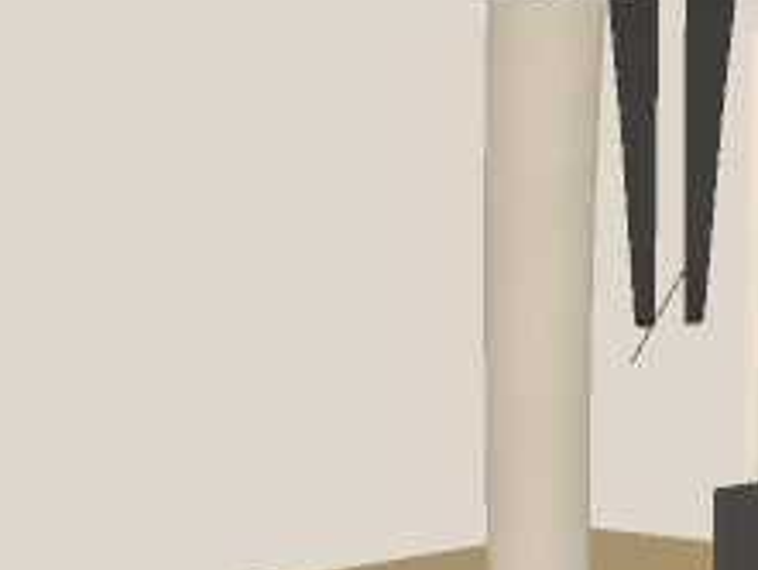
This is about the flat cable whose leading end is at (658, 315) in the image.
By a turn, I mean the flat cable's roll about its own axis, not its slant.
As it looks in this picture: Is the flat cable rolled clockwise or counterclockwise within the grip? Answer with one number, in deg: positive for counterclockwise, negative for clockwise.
-29.9

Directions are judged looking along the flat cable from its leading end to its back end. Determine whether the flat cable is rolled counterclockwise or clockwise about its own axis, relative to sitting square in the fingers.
Clockwise

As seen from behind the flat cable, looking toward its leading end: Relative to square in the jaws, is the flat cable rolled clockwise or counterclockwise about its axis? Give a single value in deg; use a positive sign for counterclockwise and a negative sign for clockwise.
29.9

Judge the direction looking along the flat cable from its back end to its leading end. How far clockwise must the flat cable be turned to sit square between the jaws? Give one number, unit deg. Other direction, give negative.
29.9
